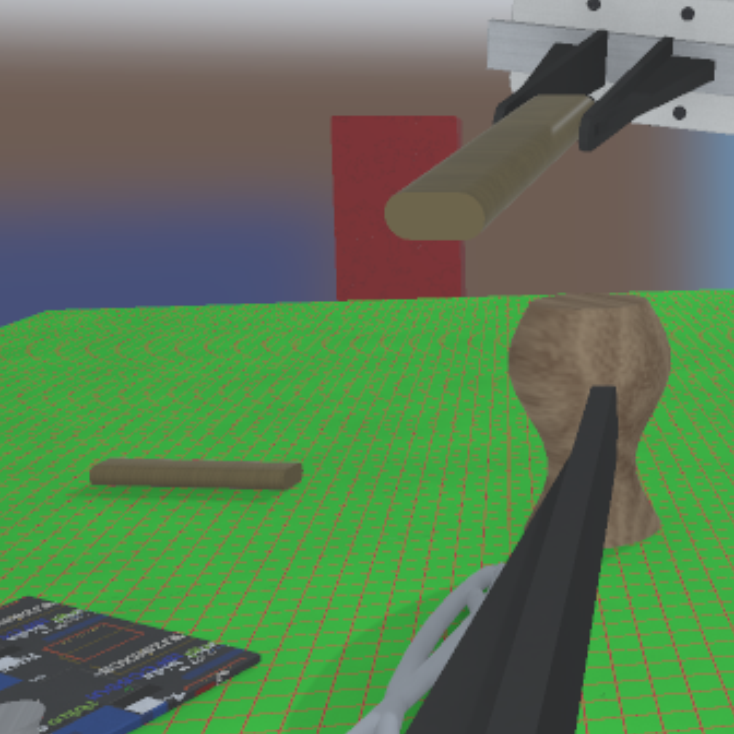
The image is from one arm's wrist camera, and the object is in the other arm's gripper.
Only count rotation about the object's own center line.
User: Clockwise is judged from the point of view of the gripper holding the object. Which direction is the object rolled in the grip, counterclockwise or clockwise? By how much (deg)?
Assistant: 7° clockwise
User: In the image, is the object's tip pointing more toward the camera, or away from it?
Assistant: Toward
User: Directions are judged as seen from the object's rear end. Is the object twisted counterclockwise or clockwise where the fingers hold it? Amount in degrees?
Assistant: 7° clockwise
